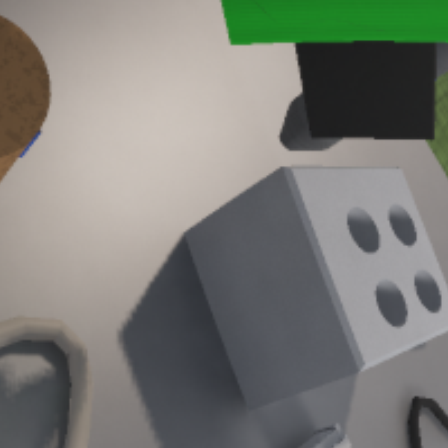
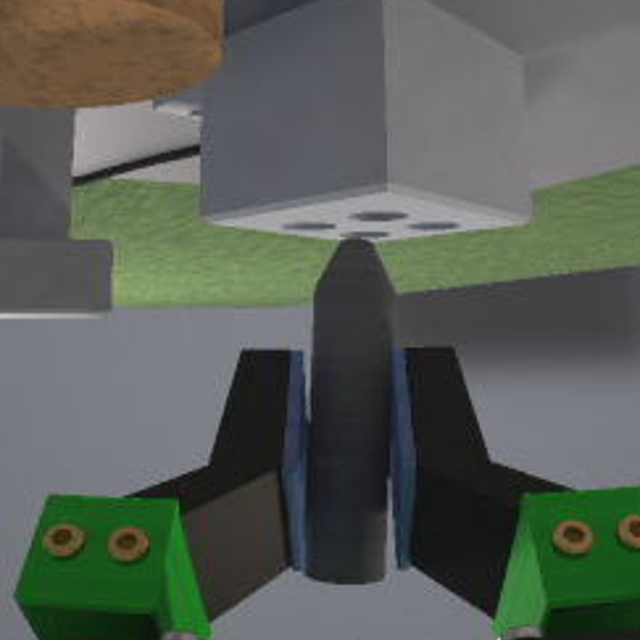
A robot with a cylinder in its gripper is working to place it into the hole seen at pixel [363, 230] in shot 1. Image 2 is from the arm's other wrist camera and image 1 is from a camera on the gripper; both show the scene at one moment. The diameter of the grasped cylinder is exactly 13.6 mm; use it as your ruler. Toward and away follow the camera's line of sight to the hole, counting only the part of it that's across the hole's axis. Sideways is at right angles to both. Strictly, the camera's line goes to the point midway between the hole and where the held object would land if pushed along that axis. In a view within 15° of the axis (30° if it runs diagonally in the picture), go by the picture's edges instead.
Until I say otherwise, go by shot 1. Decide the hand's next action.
Swing the cylinder's rear end 2.1° toward the bottom of the picture and 5.0° further from the camera, pivoting on its leading end. Move the cylinder 28.7 mm toward the bottom of the picture and 25.8 mm further from the camera. Then push it straight in.
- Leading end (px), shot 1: (288, 140)
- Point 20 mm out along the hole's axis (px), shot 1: (423, 200)
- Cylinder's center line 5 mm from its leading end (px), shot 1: (302, 130)
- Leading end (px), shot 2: (356, 241)
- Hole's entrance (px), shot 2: (378, 216)
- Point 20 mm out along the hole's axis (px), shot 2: (380, 307)
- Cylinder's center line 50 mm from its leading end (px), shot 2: (345, 540)
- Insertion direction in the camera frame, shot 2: [-0.01, -1.00, 0.08]
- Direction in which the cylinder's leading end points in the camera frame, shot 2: [0.04, -0.99, 0.16]
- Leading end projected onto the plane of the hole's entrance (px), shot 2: (355, 181)
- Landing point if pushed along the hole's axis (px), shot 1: (258, 161)
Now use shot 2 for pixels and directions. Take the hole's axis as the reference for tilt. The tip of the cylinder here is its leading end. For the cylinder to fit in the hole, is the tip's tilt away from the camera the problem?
Yes
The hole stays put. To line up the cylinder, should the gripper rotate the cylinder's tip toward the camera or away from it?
Rotate the tip 4.6° toward the camera.
